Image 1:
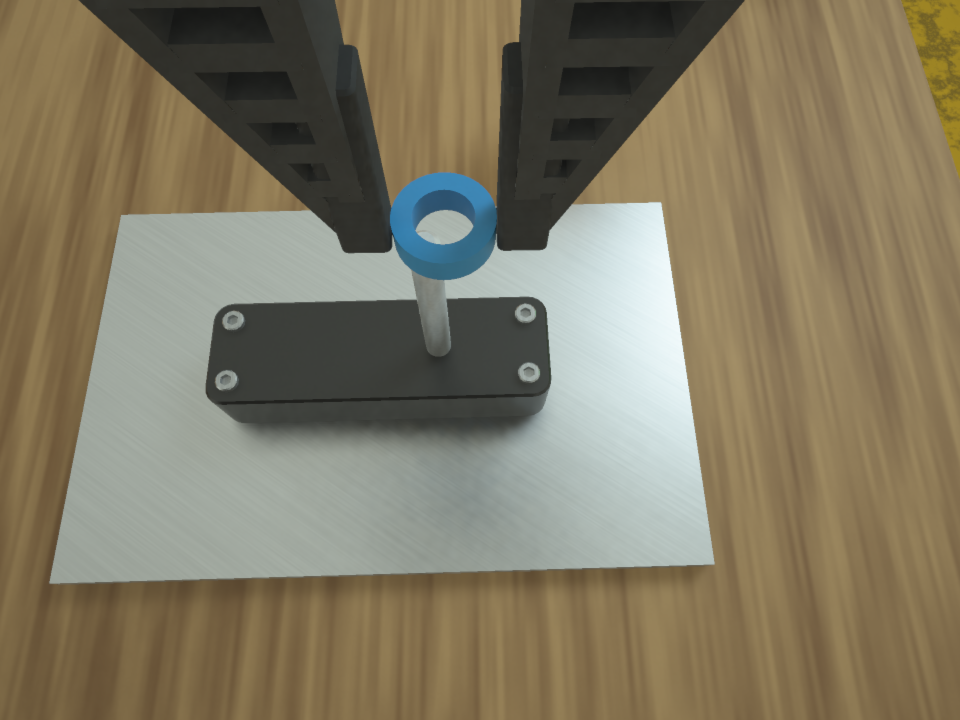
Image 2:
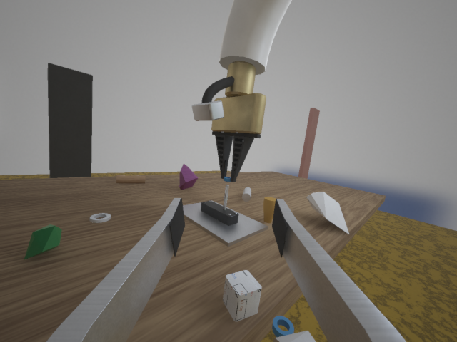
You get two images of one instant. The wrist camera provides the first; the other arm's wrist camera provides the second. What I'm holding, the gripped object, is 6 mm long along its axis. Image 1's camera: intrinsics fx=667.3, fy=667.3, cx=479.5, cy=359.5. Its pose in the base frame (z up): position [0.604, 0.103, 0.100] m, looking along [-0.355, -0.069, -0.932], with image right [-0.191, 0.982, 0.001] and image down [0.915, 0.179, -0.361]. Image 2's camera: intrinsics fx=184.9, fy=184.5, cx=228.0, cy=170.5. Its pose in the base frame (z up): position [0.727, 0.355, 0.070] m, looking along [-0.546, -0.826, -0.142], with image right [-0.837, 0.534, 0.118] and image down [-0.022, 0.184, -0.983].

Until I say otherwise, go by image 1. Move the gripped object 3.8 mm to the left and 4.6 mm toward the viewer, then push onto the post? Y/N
No. That move goes the wrong way. Move the gripped object 3.8 mm to the left and 4.6 mm away from the viewer. Then push it straight on.
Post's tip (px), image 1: (423, 241)
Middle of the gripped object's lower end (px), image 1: (445, 236)
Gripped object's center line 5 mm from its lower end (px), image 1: (443, 218)
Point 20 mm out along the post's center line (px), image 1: (412, 170)
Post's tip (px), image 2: (227, 184)
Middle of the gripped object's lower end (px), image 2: (228, 180)
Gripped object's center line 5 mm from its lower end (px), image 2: (228, 178)
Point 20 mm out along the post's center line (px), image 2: (228, 173)
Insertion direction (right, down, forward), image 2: [-0.12, 0.98, 0.14]
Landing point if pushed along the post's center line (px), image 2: (227, 185)
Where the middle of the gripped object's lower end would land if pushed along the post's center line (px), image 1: (447, 262)
